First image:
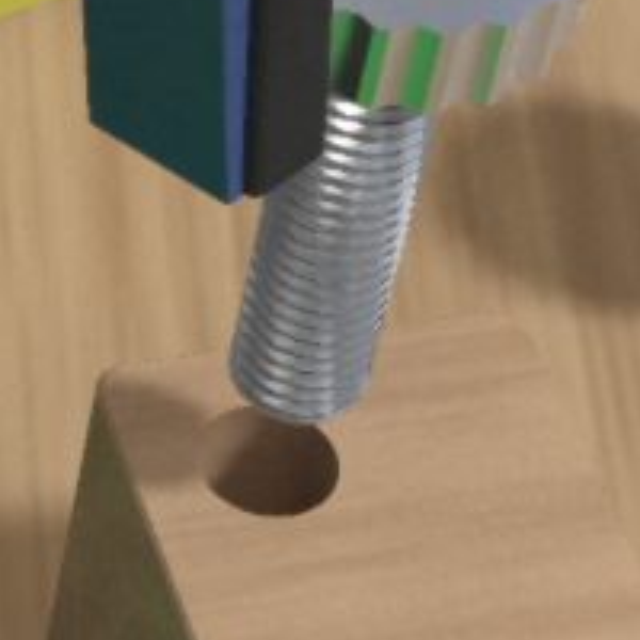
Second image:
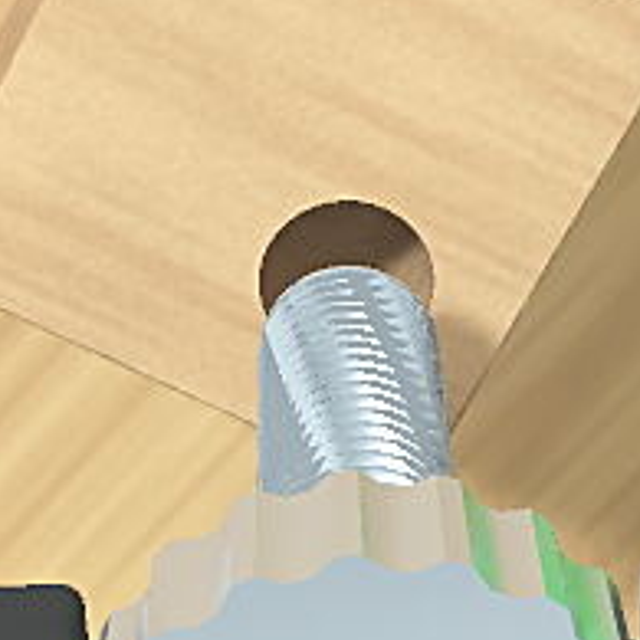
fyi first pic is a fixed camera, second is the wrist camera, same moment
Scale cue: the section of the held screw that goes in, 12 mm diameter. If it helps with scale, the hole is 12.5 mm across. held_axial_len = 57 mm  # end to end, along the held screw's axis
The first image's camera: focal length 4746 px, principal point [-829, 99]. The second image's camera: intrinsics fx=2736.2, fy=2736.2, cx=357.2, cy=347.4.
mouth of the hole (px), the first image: [267, 461]
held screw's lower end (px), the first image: [296, 373]
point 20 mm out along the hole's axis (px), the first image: [303, 312]
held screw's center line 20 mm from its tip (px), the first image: [333, 219]
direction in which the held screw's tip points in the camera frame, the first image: [0.02, 0.68, 0.73]
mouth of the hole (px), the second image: [346, 282]
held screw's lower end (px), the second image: [348, 344]
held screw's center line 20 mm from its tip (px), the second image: [355, 477]
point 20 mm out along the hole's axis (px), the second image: [352, 401]
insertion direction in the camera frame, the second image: [-0.02, -0.40, 0.92]
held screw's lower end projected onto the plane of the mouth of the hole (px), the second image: [344, 273]
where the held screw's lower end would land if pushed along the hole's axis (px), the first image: [274, 465]
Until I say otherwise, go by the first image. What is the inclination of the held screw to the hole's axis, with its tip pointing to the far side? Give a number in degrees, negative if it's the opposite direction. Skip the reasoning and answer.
0
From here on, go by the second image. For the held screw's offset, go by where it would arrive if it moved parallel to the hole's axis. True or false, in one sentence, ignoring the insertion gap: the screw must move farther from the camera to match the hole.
True, it must move farther from the camera.
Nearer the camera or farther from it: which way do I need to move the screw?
Farther from it.
